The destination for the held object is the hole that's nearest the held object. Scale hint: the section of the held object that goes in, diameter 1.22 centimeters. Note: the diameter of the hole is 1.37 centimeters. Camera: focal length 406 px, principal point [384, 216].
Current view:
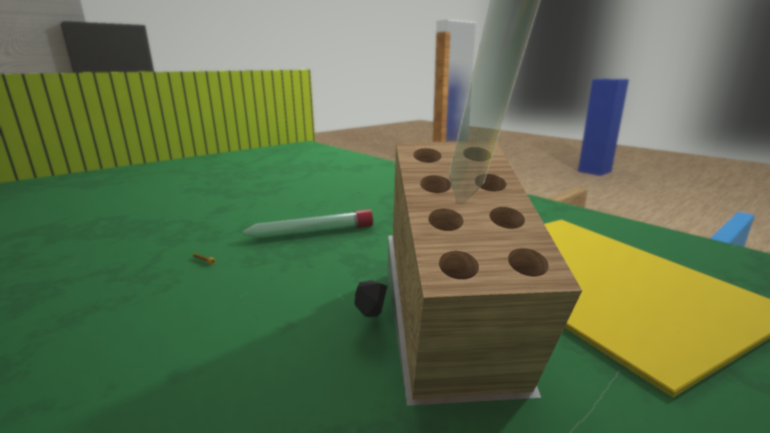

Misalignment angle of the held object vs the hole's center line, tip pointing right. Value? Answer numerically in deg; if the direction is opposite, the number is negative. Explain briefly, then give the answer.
Tip at [460, 202]
50 mm back along its center line: [497, 63]
If it were straight, that would be at [483, 60]
The difference has a component of 14.8 px right
At about 3.64 px/mm, that's 14.8 / 3.64 = 4.1 mm
Its rear end leans asin(4.1 / 50) = 5° that way, so its tip points left
Answer: -5
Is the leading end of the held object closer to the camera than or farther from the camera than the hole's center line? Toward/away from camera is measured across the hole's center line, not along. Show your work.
Tip at [460, 202], hole at [445, 219]
Gap along the axis ≈ 12.4 mm
Pushed straight in, it lands at [455, 228]
Its miss has a component of 7.3 px closer to the camera
Scale that way ≈ 1.65 px/mm
Offset = 7.3 / 1.65 = 4.4 mm
Answer: closer
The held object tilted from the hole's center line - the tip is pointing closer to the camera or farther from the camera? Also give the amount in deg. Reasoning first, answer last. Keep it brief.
Tip at [460, 202]
50 mm back along its center line: [497, 63]
If it were straight, that would be at [483, 60]
The difference has a component of 0.7 px closer to the camera
At about 1.16 px/mm, that's 0.7 / 1.16 = 0.6 mm
Its rear end leans asin(0.6 / 50) = 1° that way, so its tip points farther from the camera
Answer: farther, 1°
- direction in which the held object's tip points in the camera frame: [-0.09, 0.75, 0.65]
